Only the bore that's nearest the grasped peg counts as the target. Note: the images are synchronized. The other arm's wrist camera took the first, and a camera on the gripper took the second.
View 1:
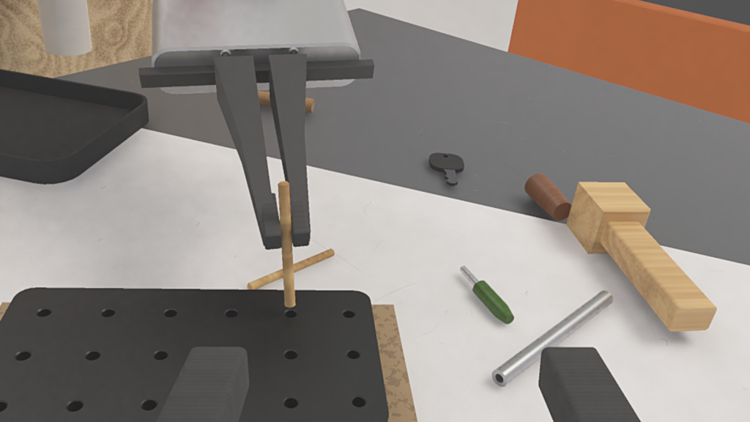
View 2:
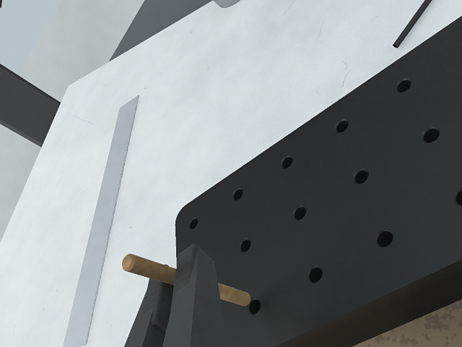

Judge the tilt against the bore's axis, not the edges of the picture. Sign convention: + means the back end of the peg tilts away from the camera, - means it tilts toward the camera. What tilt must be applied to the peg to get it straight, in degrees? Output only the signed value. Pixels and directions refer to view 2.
+11.2

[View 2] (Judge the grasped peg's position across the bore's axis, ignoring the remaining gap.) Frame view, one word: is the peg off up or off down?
up

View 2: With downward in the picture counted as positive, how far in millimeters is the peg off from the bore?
-0.8 mm

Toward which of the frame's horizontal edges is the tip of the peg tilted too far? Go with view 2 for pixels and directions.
Toward the top edge
